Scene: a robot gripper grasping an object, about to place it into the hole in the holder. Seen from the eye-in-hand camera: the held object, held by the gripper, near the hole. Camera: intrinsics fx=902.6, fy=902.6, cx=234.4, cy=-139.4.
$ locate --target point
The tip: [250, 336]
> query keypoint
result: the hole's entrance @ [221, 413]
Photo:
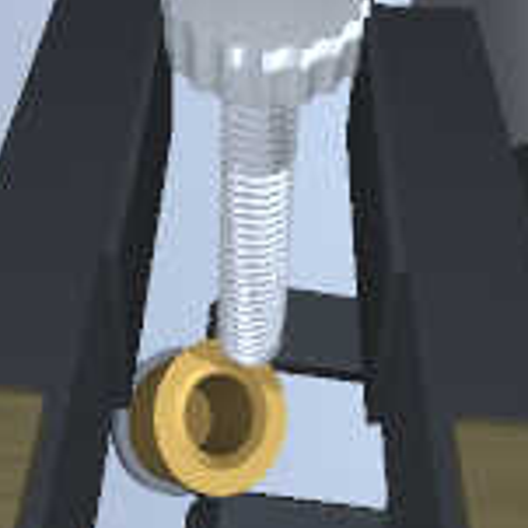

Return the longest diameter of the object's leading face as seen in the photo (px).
63 px
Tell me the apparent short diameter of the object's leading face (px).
60 px
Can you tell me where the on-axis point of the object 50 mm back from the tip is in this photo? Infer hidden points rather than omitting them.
[264, 11]
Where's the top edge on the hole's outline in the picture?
[221, 372]
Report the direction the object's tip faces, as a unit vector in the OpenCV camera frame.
[-0.02, 0.87, 0.49]
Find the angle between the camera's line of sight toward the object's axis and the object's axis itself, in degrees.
33 degrees
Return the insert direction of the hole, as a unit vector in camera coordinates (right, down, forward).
[-0.20, 0.53, 0.82]
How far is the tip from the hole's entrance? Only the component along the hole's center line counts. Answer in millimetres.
Unclear from nearly end-on: about 4 to 19 mm. A look from the side would settle it.
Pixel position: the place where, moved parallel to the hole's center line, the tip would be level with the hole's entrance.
[225, 347]
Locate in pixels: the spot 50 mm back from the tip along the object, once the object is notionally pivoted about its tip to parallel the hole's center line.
[394, 273]
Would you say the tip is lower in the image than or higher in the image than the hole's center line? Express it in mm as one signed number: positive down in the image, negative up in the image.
-7.6
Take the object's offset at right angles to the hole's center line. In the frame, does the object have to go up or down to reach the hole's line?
It has to go down in the frame.
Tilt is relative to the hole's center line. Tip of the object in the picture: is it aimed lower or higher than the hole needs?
lower
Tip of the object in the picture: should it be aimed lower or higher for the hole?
higher
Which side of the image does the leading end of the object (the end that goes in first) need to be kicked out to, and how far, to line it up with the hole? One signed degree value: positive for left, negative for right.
9°
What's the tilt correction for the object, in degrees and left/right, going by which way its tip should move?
9° left
